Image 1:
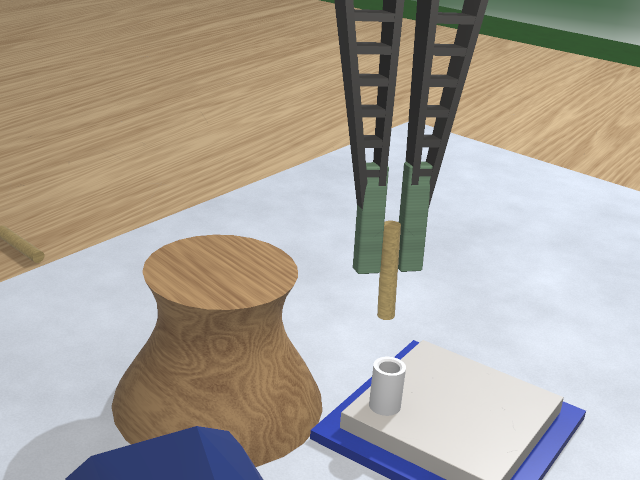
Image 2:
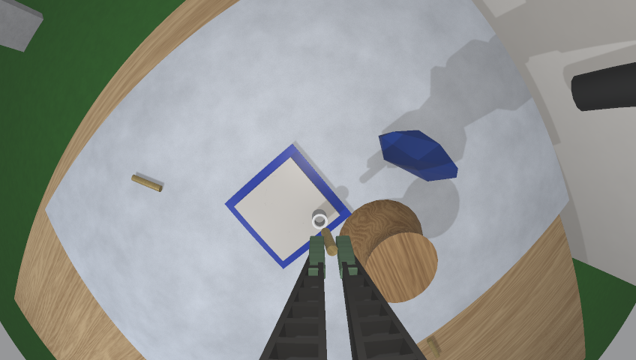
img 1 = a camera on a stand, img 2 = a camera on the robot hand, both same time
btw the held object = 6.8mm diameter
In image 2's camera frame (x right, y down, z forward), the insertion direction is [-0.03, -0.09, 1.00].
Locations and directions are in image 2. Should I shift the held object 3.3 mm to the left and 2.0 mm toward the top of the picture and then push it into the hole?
No. Tilt the held object's rear end 3° to the left, pivoting on its leading end. Then make that move, and slide it straight in.
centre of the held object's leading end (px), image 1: [386, 315]
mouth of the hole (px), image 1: [389, 365]
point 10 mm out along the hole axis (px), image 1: [392, 344]
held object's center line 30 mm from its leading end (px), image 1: [390, 247]
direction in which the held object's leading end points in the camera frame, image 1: [-0.02, 0.89, 0.46]
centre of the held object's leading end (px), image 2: [325, 232]
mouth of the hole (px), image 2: [319, 221]
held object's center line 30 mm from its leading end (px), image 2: [330, 245]
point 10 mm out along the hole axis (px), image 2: [320, 224]
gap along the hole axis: 22.7 mm
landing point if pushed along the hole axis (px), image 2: [323, 224]
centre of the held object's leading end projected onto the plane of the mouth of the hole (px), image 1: [380, 363]
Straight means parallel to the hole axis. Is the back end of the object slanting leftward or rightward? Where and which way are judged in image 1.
It slants leftward.
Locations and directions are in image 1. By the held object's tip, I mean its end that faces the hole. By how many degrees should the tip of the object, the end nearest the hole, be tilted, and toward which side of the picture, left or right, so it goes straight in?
3° to the left
